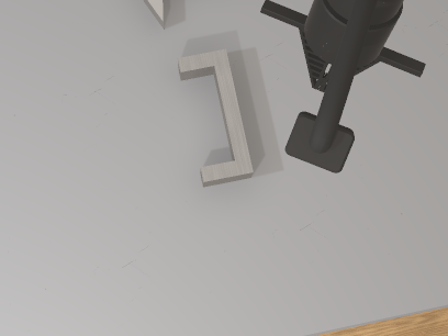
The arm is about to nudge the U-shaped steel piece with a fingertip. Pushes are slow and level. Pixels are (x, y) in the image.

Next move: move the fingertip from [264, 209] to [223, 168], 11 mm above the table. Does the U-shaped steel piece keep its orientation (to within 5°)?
No
